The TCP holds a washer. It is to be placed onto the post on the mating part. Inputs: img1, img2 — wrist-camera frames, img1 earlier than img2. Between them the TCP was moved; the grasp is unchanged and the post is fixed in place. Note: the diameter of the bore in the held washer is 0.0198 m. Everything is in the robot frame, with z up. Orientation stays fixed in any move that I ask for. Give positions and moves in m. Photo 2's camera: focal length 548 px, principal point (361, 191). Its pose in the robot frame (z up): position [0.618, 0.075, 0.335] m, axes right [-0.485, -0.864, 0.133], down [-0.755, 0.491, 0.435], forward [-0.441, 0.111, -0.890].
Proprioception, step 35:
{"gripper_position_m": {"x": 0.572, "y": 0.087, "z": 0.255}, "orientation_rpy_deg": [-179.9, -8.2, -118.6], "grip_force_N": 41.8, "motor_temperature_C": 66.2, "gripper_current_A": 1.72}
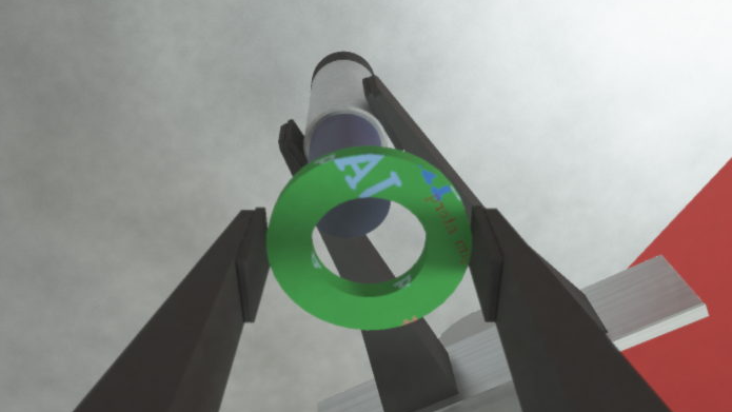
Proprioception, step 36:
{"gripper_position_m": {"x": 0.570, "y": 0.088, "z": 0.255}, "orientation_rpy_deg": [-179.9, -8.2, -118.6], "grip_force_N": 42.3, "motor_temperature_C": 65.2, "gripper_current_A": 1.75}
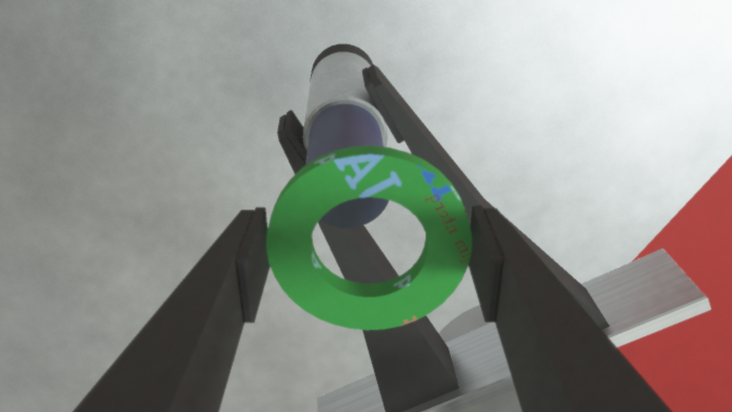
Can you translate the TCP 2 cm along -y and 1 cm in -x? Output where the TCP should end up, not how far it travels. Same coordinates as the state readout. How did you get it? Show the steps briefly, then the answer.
Now at {"x": 0.570, "y": 0.088, "z": 0.255}
Move by {"x": -0.010, "y": -0.020, "z": 0.000}
x: 0.570 - 0.010 = 0.560
y: 0.088 - 0.020 = 0.068
z: 0.255 + 0.000 = 0.255
Answer: {"x": 0.560, "y": 0.068, "z": 0.255}
